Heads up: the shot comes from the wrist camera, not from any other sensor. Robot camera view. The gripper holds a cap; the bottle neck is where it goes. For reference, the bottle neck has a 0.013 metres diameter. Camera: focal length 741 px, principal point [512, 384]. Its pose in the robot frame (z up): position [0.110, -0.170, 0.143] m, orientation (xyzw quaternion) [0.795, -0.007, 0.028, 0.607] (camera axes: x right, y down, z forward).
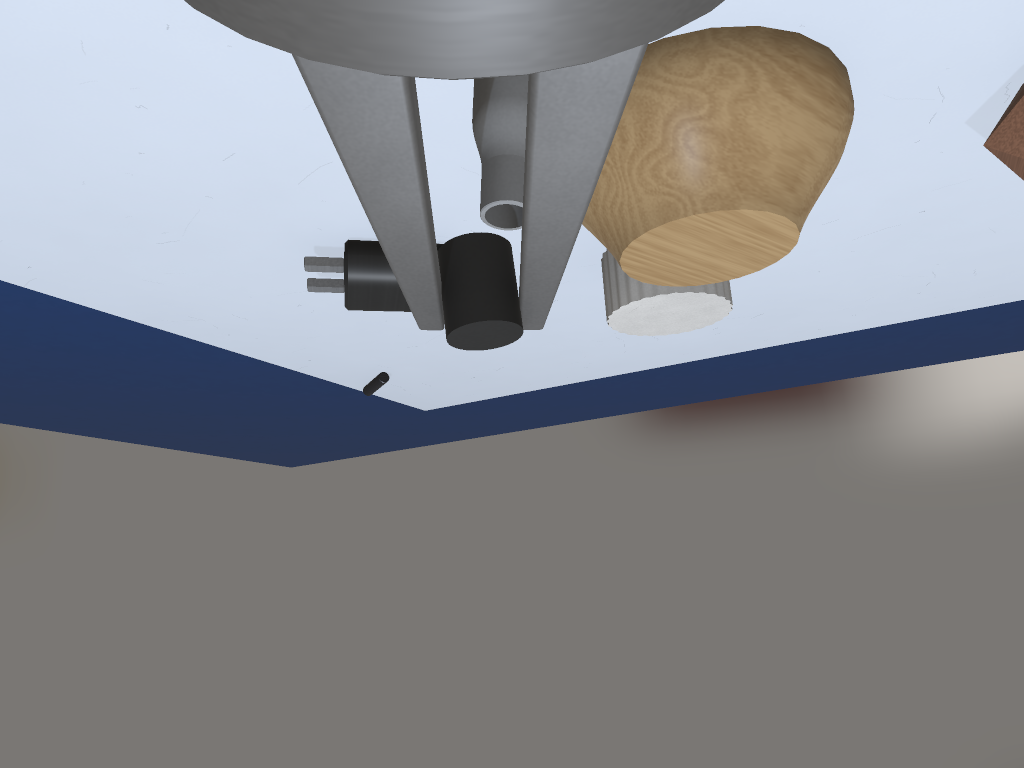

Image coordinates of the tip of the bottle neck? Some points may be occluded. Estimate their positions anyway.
[507, 216]

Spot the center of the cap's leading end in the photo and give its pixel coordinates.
[474, 250]

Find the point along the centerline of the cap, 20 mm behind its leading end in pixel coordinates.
[484, 330]

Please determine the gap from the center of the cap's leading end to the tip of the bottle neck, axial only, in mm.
9 mm

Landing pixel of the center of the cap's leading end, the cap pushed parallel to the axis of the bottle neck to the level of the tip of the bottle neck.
[476, 218]

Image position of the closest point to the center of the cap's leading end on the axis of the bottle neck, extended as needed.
[506, 249]

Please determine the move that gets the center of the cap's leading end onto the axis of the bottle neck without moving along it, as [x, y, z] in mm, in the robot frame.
[7.4, 1.2, 0.5]

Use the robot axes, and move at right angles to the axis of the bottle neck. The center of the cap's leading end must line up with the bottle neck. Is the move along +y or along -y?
+y

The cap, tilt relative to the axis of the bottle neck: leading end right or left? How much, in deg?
Left, 8 deg

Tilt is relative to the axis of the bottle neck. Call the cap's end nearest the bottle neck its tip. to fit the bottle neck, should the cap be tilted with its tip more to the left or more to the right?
right

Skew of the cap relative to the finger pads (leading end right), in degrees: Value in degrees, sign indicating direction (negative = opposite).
-7

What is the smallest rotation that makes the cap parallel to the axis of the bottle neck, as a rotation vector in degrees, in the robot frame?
[-1, -8, 0]

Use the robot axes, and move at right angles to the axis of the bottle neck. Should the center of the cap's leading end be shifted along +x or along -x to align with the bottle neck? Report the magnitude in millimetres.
+x, 7 mm

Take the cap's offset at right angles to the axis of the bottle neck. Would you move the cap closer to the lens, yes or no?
Yes

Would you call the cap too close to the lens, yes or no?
No

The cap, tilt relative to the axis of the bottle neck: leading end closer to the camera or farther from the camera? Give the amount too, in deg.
0 deg

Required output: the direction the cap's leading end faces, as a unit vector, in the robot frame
[-0.07, -0.05, -1.00]

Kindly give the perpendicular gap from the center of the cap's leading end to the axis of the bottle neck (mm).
7 mm
